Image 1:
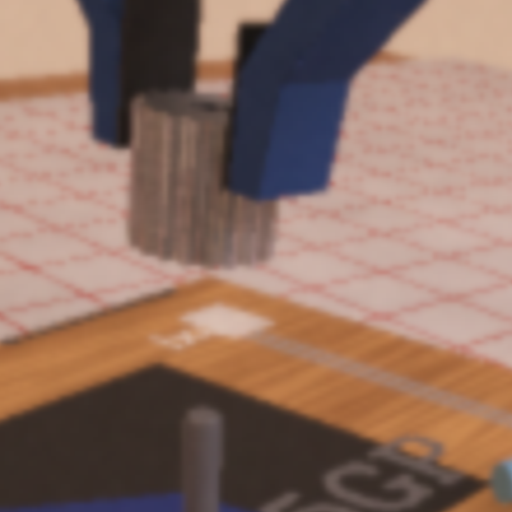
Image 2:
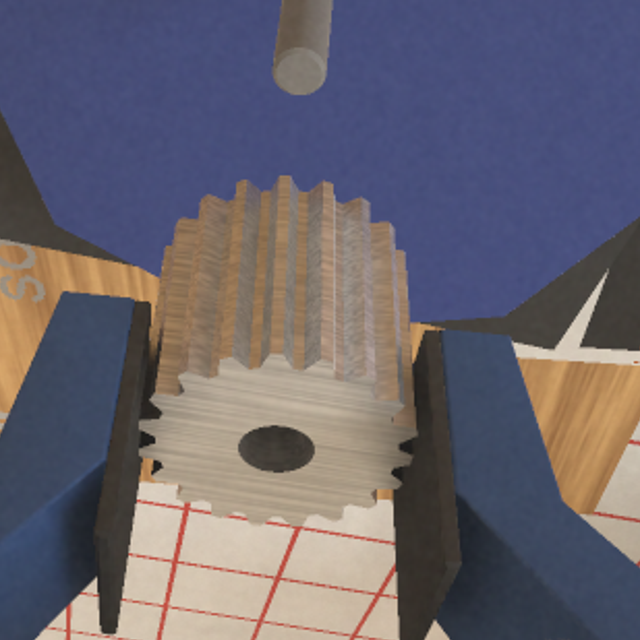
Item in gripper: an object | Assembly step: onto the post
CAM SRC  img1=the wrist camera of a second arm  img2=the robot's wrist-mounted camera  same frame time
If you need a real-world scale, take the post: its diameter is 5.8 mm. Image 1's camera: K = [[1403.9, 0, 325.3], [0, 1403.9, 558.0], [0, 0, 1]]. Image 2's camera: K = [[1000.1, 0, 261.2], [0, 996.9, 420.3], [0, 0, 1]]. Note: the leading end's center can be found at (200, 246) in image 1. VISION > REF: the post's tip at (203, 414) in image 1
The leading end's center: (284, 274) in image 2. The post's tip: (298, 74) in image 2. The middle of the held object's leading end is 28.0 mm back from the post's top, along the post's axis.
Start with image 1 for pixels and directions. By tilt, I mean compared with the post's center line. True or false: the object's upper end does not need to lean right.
true
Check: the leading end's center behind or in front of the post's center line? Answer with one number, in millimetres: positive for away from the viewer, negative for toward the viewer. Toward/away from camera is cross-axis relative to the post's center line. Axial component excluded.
-2
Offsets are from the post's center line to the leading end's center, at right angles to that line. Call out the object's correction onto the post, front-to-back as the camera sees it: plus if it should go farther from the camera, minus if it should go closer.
+2 mm
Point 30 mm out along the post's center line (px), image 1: (207, 229)
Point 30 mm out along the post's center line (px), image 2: (276, 273)
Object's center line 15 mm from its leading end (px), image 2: (278, 398)
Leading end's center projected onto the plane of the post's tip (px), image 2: (303, 91)
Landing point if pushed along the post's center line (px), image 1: (197, 418)
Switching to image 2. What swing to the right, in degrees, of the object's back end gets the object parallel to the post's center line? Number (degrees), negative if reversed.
-2
